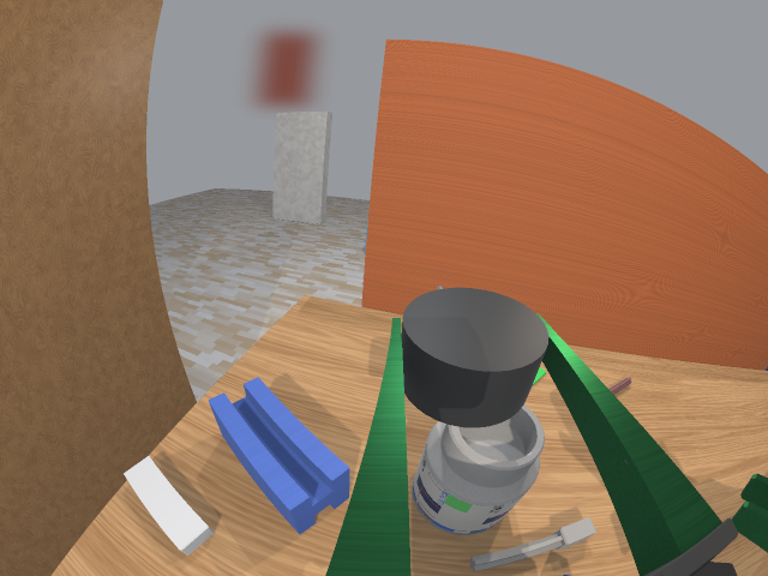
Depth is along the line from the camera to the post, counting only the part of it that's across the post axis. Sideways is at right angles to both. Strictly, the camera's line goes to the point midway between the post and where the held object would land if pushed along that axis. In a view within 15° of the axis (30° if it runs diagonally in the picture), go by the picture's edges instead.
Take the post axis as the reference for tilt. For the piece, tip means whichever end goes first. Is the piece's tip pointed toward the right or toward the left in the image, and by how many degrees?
Toward the right, 3°

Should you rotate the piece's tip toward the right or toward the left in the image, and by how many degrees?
Toward the left, 3°

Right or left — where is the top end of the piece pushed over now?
It is pushed over to the left.

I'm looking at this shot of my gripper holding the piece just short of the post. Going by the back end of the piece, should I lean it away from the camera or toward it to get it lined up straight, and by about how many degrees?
Away from the camera, 3°

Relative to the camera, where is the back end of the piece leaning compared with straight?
Toward the camera

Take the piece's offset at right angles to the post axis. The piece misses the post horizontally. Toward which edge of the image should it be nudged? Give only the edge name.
right

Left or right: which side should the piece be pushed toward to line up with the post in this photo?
right

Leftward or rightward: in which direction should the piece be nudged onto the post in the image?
Rightward
